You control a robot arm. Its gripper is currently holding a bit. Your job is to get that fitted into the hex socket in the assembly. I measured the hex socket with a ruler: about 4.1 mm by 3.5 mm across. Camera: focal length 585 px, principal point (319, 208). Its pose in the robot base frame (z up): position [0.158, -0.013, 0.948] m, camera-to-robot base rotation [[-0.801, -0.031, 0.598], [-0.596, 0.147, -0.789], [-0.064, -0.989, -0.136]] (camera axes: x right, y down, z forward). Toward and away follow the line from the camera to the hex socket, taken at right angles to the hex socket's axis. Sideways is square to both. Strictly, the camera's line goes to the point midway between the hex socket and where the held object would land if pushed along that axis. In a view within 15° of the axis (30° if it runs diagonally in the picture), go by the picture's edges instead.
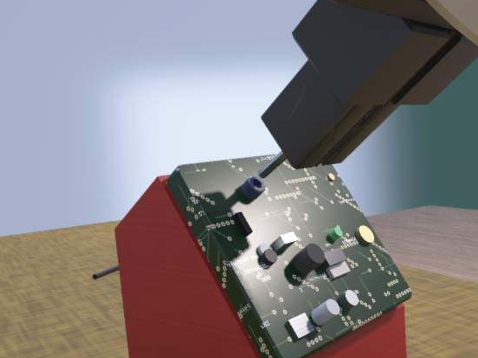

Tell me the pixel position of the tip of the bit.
(261, 175)

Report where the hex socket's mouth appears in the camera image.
(257, 183)

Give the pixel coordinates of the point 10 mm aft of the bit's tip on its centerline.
(279, 159)

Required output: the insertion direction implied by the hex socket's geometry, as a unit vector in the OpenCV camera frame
[-0.62, 0.54, 0.57]

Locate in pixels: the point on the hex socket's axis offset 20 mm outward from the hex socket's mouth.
(292, 148)

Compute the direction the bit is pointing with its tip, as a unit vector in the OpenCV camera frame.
[-0.65, 0.51, 0.56]

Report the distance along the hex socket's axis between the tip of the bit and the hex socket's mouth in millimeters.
1.9 mm

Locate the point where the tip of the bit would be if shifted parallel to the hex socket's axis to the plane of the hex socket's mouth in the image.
(258, 178)

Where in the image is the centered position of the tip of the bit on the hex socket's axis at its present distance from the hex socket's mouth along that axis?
(260, 180)

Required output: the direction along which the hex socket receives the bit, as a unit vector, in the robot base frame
[0.82, 0.00, -0.57]

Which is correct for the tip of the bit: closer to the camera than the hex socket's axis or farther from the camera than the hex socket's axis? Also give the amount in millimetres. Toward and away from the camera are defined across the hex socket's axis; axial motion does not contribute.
Farther, 2.2 mm

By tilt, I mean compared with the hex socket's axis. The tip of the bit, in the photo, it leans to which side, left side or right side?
left

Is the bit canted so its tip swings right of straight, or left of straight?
Left

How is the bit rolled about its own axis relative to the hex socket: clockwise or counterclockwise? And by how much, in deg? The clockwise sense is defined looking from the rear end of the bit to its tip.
Can't tell exactly from this view: probably between 22.0 deg clockwise and 19.0 deg counterclockwise. A closer look or another angle would help.
